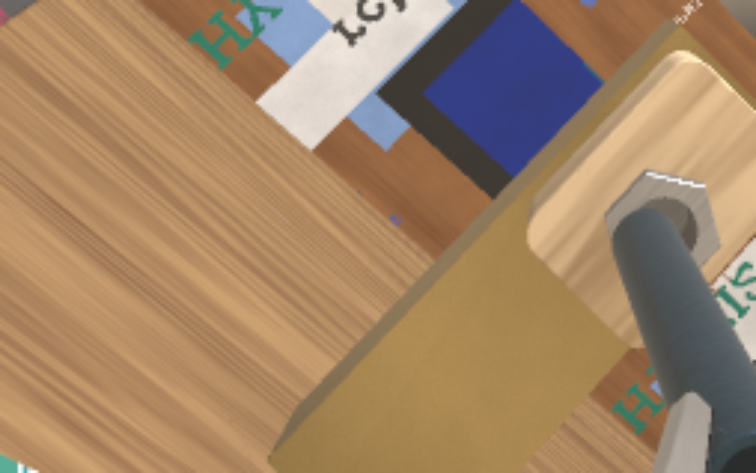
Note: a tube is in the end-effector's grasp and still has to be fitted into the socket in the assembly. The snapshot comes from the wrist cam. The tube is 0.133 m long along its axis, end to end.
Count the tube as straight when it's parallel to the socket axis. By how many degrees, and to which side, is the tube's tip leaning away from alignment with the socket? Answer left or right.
2.4 degrees, left
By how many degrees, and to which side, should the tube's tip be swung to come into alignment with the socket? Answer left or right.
2.4 degrees, right
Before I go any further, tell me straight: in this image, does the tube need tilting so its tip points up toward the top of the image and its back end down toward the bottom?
No
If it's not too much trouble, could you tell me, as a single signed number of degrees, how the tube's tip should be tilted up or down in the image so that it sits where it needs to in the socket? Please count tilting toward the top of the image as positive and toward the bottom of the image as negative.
-2.1°
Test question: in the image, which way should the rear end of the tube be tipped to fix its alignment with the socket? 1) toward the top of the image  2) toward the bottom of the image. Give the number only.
1
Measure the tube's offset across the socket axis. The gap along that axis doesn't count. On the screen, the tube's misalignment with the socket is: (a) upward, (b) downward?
(b) downward
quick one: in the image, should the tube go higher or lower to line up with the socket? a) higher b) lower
a
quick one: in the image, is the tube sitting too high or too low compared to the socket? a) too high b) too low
b
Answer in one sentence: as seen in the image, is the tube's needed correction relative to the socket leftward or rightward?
Its needed correction is rightward.
